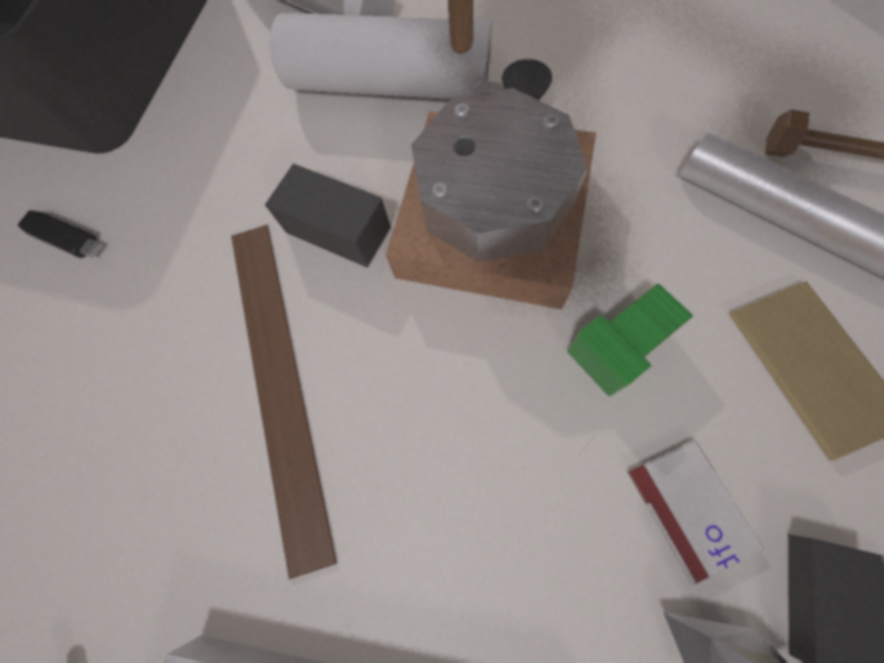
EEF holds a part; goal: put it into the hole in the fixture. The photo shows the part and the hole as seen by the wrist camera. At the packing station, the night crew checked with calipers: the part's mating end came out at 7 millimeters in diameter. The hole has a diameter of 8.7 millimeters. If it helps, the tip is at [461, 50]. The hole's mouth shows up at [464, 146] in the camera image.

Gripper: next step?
It's lined up and straight, so guide it straight in.
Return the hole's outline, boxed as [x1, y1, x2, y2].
[453, 136, 476, 155]
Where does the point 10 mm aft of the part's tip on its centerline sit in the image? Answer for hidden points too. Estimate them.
[460, 18]
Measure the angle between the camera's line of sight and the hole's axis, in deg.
40
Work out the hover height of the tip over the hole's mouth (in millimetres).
41.1
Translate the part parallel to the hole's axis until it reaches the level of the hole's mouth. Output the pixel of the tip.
[464, 146]
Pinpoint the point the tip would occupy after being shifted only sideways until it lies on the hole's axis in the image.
[461, 50]
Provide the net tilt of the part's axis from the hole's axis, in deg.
0
